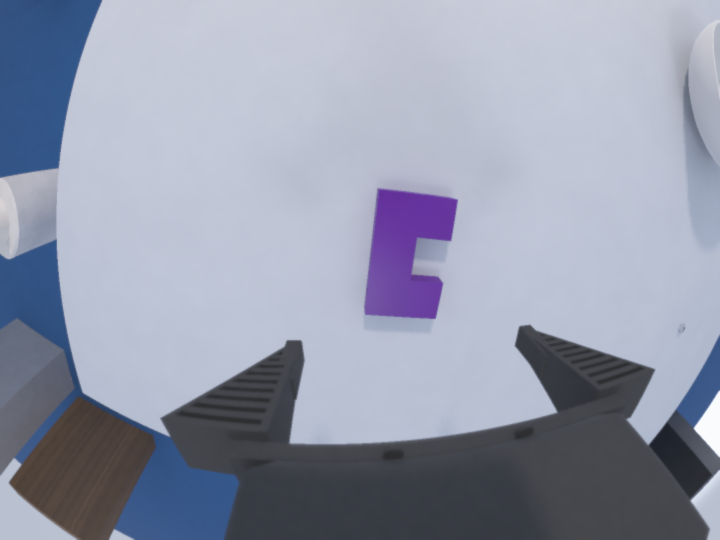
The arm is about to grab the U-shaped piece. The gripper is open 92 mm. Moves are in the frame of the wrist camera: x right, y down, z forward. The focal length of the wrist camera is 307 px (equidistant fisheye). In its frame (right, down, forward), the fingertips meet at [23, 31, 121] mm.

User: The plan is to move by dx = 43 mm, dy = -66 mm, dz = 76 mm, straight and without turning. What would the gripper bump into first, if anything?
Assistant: The U-shaped piece
